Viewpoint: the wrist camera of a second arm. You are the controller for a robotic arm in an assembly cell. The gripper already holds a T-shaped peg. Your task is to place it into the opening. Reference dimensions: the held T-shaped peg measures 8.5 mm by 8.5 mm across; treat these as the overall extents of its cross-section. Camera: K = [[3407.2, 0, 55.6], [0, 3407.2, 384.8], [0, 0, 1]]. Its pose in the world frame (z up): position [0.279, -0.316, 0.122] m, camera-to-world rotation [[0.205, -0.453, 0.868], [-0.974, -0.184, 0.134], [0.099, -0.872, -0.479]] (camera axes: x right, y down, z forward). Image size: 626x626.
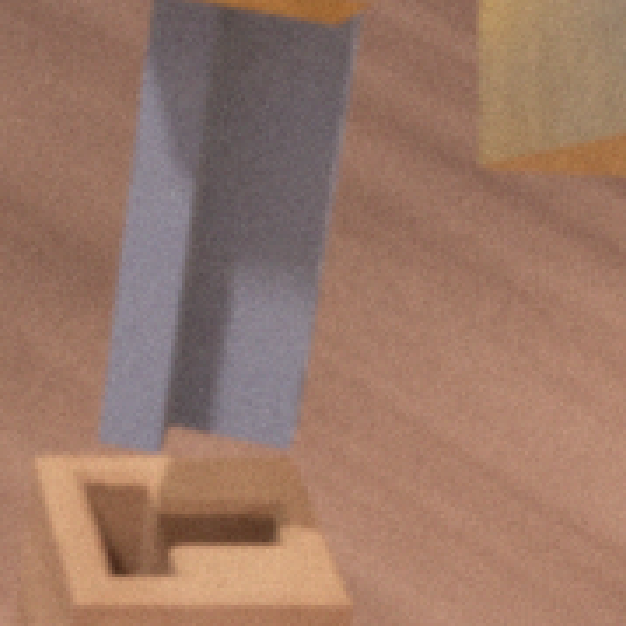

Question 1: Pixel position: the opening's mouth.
(190, 522)

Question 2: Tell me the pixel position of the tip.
(205, 418)

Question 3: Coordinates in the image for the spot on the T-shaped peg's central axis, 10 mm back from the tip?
(232, 227)

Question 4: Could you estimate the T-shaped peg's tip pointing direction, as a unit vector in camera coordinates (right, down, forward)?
[-0.10, 0.87, 0.48]

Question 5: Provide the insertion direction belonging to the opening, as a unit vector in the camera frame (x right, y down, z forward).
[-0.10, 0.87, 0.48]

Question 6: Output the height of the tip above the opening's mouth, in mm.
5.8

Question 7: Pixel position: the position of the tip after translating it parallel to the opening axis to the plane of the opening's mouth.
(191, 522)

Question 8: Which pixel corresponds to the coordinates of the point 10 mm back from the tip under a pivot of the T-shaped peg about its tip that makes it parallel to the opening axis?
(232, 227)

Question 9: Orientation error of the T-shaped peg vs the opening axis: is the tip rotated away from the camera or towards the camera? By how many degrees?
0°

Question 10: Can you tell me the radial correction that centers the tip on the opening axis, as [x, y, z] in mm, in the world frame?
[0.0, 0.0, 0.0]

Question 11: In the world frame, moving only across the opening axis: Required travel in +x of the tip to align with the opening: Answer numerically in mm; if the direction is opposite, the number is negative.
0.0

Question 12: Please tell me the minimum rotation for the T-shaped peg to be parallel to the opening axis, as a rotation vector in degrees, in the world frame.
[0, 0, 0]

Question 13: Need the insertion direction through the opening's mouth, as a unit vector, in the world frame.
[0.00, 0.00, -1.00]

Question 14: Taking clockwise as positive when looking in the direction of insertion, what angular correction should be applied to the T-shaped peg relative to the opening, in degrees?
-22°

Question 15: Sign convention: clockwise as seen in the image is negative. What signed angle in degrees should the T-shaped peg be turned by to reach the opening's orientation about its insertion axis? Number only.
22
